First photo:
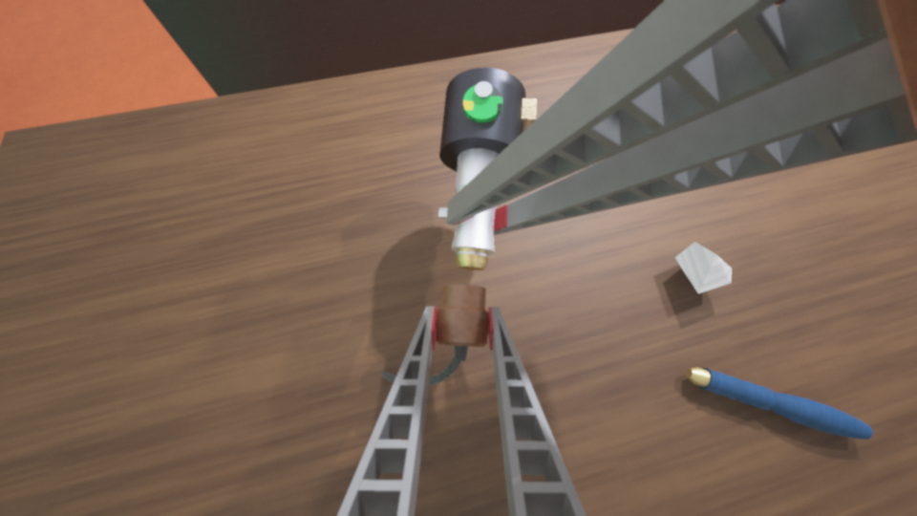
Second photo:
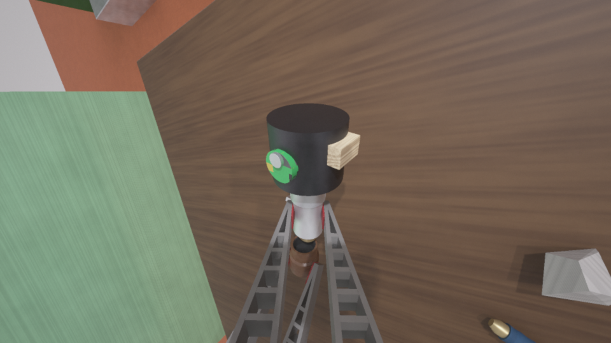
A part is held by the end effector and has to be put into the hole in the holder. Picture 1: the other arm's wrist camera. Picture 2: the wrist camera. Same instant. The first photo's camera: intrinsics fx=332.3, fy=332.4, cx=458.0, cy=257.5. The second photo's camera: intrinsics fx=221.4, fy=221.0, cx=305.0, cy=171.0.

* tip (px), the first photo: (471, 268)
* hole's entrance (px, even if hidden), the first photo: (464, 287)
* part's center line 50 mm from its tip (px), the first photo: (480, 162)
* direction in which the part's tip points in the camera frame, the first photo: [-0.09, 0.98, -0.17]
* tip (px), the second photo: (308, 235)
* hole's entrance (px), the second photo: (304, 243)
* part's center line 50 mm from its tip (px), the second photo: (307, 175)
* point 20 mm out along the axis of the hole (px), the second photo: (304, 222)
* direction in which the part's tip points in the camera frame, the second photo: [0.01, 0.83, 0.56]
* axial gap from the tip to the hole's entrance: 8.9 mm
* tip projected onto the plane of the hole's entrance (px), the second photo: (307, 244)
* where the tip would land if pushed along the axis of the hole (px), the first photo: (470, 288)

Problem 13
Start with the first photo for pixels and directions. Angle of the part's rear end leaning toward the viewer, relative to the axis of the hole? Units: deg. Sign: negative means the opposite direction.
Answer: 3.6

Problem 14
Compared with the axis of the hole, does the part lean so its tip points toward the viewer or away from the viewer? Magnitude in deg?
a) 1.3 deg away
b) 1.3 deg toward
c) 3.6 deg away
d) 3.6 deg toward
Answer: c

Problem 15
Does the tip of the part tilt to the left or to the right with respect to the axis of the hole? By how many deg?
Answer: left, 1.8 deg

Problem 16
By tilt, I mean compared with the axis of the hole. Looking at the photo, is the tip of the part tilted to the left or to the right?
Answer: To the left.
